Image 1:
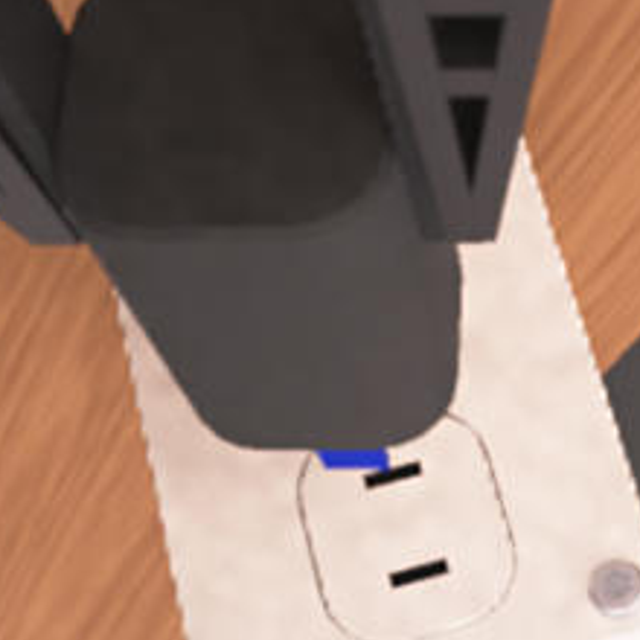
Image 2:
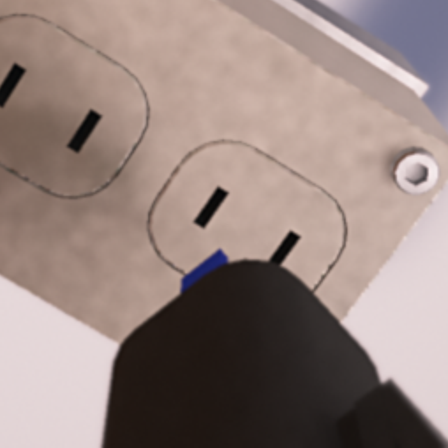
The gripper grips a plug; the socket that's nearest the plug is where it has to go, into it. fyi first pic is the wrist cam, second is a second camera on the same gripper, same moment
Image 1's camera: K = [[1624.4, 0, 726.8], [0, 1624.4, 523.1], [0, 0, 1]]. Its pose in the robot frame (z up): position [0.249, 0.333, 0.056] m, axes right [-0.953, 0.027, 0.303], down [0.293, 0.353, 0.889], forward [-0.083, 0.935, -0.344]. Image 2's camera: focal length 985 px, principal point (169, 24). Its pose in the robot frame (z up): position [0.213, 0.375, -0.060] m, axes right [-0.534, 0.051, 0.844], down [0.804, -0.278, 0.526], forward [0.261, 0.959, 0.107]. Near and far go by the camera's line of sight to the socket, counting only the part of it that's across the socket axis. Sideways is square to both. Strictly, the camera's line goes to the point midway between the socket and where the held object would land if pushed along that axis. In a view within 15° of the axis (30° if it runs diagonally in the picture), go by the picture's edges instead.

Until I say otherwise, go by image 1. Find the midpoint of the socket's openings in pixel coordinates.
(405, 523)
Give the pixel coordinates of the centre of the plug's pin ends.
(362, 407)
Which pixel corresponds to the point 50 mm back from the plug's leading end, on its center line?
(237, 109)
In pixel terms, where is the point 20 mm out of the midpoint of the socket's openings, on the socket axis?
(377, 451)
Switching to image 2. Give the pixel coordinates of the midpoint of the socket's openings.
(247, 229)
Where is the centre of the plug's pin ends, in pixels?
(237, 302)
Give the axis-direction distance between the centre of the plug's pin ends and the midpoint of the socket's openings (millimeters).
24 mm
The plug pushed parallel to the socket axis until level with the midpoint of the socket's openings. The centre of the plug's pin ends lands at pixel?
(229, 219)
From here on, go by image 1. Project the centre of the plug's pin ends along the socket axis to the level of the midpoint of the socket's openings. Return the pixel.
(398, 499)
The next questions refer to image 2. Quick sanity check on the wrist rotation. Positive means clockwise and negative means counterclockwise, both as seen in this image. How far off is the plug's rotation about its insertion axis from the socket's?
16°
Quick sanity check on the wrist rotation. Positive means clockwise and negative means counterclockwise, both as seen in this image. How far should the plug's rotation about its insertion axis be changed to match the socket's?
-16°
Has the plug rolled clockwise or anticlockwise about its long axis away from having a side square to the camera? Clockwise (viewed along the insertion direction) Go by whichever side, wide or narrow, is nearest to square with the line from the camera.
Anticlockwise
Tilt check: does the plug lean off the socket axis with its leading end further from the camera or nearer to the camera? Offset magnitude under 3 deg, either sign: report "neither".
neither
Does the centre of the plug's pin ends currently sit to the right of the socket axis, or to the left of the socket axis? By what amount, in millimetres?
Left, 2 mm
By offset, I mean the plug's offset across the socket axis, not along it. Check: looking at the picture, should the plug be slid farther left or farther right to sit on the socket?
Farther right
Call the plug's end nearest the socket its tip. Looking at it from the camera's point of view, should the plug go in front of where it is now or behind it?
behind
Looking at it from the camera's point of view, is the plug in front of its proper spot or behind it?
front
